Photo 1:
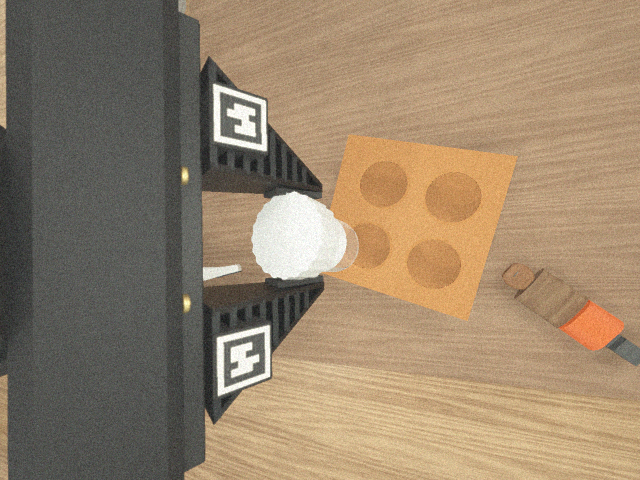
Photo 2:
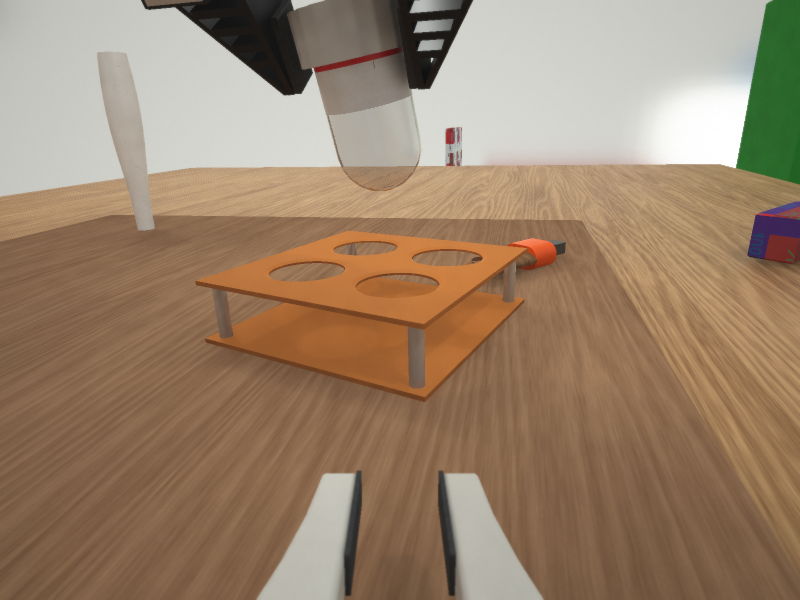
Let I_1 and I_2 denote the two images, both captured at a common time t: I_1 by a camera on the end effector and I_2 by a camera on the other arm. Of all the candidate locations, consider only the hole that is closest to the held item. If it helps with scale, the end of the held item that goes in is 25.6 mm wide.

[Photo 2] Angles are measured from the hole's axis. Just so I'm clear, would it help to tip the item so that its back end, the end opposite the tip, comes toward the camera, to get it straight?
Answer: No

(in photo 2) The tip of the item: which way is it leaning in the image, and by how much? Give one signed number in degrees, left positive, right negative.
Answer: -10.6°

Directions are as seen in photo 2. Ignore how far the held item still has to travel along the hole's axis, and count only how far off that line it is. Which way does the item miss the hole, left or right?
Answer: left

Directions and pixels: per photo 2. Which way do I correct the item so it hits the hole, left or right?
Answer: right

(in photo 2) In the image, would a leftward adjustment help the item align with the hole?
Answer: No

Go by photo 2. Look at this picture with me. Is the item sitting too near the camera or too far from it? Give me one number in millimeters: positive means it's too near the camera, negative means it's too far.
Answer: +6.8 mm

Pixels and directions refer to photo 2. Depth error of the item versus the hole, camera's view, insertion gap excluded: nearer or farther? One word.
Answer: nearer

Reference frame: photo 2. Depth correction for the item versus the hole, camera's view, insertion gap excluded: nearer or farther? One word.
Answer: farther
